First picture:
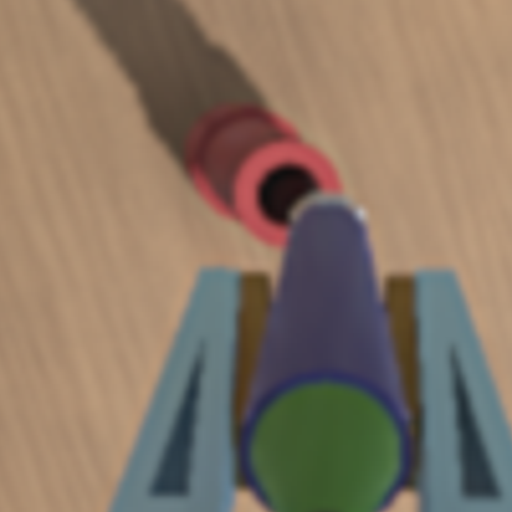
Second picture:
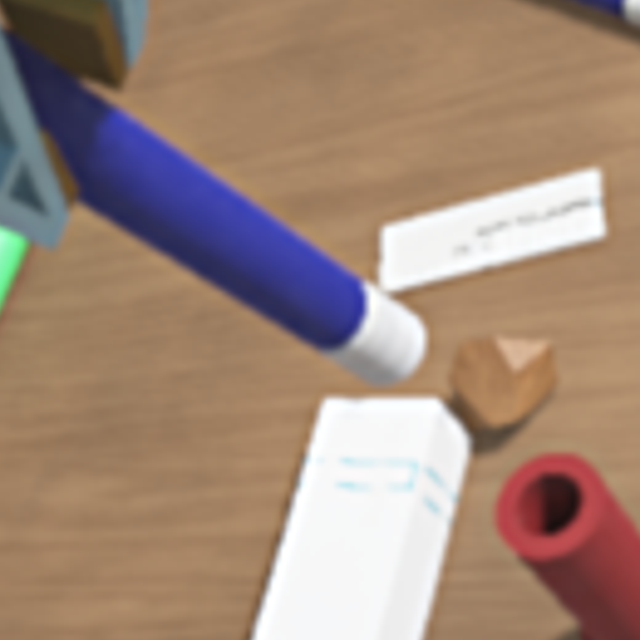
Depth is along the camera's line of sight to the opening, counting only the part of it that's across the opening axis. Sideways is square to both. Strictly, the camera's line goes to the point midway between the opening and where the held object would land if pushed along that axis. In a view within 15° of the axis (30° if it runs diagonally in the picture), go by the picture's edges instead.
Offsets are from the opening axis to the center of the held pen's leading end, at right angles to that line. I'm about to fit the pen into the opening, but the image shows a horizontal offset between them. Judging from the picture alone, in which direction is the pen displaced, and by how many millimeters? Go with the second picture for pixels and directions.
Left, 3 mm.
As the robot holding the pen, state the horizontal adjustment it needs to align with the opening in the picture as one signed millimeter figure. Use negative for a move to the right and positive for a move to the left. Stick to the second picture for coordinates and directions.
-3 mm
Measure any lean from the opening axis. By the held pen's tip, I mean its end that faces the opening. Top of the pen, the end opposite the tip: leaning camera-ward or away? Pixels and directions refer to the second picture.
Camera-ward
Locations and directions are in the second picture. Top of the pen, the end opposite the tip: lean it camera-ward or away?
Away
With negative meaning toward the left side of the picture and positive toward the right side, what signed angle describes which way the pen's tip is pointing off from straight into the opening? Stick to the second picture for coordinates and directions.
+10°
